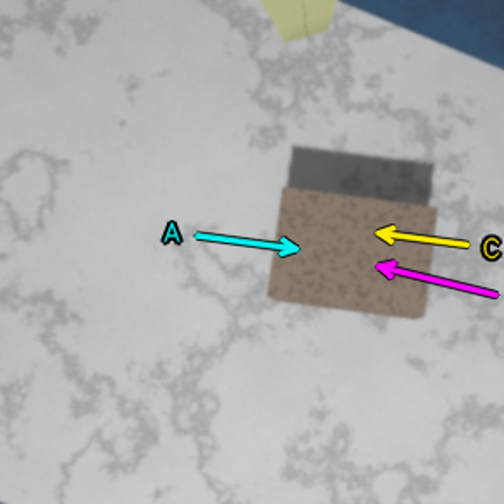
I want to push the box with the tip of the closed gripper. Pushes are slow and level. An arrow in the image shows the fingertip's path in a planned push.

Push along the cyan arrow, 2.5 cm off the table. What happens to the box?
It slides along with almost no turn.
